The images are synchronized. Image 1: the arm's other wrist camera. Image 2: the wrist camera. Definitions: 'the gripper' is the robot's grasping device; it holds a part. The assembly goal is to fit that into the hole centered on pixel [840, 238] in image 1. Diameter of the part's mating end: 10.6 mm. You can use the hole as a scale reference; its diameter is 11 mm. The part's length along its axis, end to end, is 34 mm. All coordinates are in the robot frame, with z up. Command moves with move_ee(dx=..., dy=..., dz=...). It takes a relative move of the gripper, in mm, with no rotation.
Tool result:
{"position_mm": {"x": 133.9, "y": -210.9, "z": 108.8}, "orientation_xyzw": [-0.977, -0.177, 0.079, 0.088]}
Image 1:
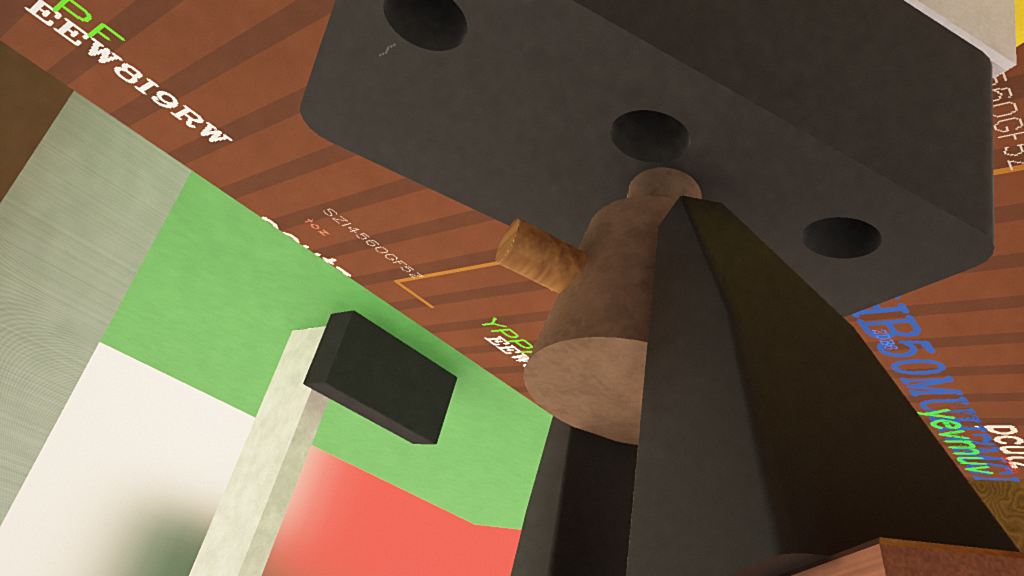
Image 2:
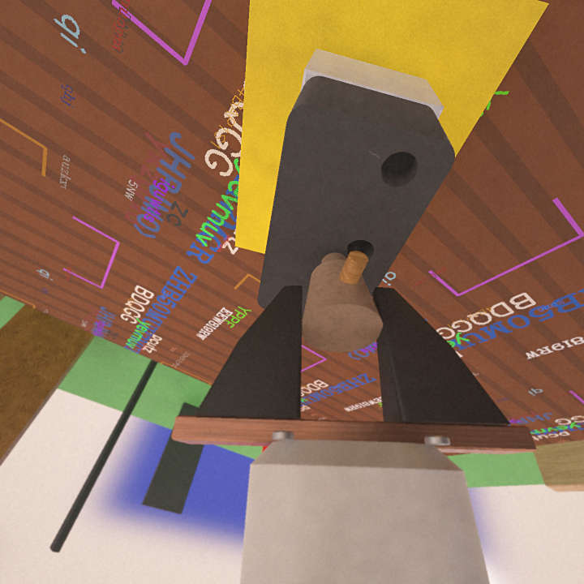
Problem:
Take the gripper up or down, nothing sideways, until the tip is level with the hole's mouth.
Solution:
move_ee(dx=0.0, dy=0.0, dz=-0.7)

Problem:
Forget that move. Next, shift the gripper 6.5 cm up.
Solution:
move_ee(dx=0.0, dy=0.0, dz=65.0)
